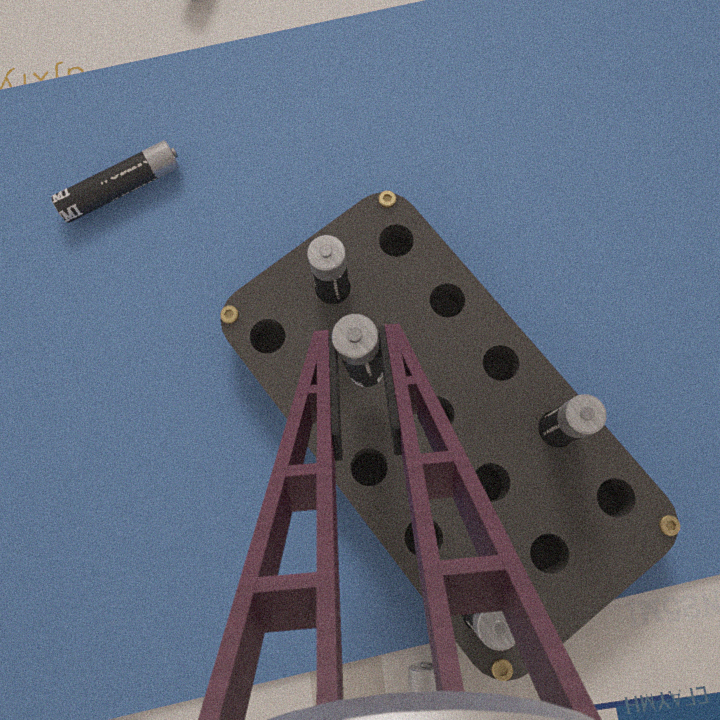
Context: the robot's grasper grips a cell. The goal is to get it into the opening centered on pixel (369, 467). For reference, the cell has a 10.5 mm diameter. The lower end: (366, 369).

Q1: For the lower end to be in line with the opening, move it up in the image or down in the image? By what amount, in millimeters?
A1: down, 27.3 mm
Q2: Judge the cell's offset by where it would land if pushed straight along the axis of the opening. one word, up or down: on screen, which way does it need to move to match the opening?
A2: down
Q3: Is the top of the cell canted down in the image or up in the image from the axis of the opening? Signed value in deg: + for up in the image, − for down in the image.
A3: -2
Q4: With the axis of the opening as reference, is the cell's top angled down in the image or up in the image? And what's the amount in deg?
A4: down, 2°
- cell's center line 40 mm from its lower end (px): (355, 339)
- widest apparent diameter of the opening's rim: 38 px
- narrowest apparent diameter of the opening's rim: 37 px
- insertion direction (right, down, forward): [0.02, 0.23, 0.97]
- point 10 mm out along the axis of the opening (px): (368, 464)
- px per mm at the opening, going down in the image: 3.4
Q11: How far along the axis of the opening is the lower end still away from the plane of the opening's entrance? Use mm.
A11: Unclear when looking along the axis: about 0 to 20 mm. A side view would help.
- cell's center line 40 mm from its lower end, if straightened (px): (363, 333)
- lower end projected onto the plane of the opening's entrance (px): (366, 377)
